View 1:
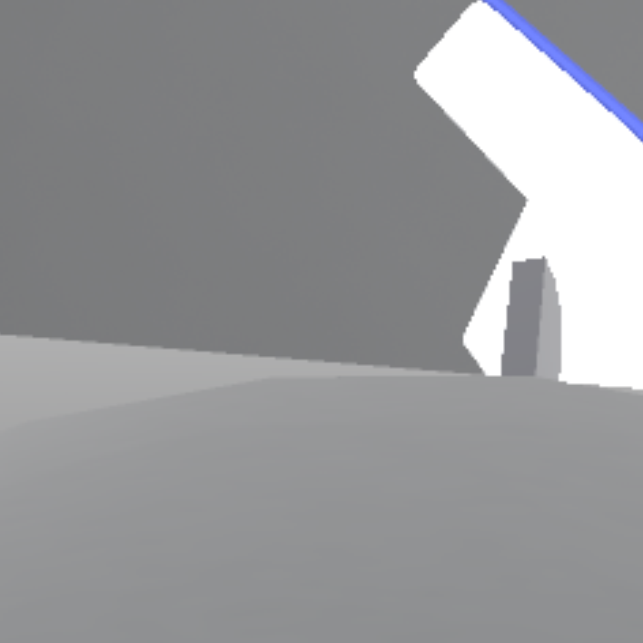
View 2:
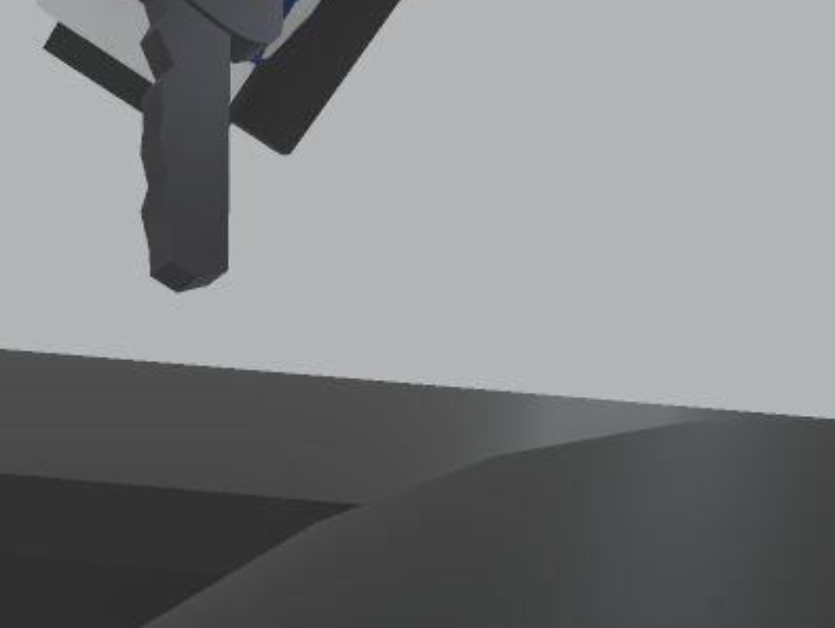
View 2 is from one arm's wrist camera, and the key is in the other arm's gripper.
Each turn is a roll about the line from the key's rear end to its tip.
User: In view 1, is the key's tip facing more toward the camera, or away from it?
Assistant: Away
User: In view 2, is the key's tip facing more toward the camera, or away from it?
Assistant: Toward
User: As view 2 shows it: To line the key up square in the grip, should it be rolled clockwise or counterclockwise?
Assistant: Counterclockwise
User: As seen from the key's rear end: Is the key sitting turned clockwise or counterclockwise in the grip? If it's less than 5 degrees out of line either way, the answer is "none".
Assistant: Counterclockwise
